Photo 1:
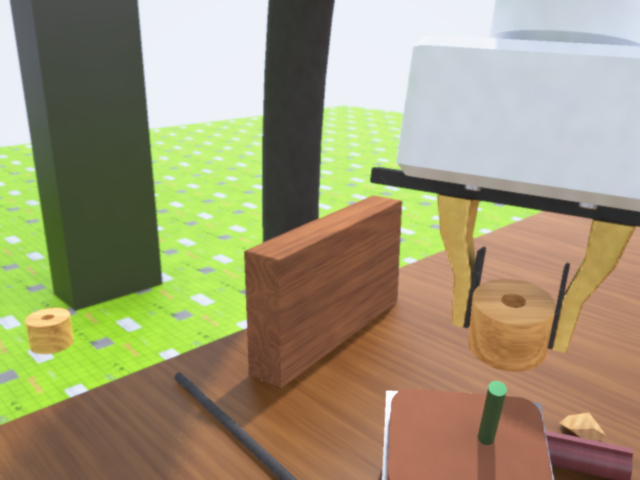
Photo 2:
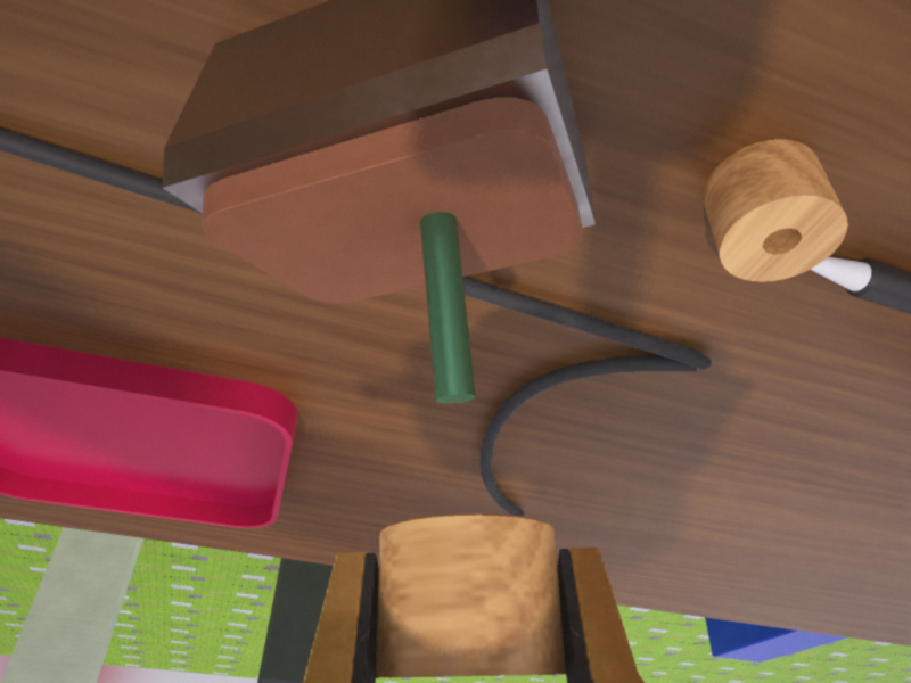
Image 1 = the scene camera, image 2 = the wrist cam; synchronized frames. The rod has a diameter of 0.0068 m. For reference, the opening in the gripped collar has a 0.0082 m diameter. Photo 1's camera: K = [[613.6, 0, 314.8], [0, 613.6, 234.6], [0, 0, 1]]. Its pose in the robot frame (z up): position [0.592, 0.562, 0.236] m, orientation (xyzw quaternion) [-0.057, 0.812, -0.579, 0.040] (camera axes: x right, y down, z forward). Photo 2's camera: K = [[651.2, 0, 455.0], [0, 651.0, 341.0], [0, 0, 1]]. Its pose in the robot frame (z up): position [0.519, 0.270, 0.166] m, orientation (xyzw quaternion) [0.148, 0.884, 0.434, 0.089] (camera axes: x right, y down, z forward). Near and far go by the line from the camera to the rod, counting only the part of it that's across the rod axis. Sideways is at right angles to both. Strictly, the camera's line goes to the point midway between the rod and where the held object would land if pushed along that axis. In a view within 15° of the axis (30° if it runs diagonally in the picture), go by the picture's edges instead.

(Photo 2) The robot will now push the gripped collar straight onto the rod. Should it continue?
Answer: No. Swing the gripped collar's tail end 4.2 degrees right and 9.8 degrees to the far side, pivoting on its leading end. Shift the gripped collar 2.1 mm to the far side. Then push it straight on.
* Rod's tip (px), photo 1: x=497, y=388
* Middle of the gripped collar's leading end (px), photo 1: x=506, y=346
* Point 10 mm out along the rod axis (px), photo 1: x=501, y=371
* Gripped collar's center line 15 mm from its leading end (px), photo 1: x=511, y=312
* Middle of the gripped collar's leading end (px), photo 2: x=467, y=532
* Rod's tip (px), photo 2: x=455, y=398
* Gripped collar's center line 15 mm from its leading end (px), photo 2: x=469, y=638
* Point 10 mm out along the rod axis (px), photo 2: x=461, y=458
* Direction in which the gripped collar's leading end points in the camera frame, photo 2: [-0.02, -0.89, 0.46]
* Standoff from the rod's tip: 21.6 mm
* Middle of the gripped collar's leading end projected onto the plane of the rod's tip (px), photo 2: x=453, y=396
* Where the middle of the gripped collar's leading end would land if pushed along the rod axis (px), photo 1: x=498, y=383
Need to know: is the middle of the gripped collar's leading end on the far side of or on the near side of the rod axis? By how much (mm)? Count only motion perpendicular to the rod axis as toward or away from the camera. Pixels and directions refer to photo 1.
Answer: Far side, 2.1 mm
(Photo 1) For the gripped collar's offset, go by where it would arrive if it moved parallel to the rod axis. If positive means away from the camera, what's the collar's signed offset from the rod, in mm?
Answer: +2.1 mm
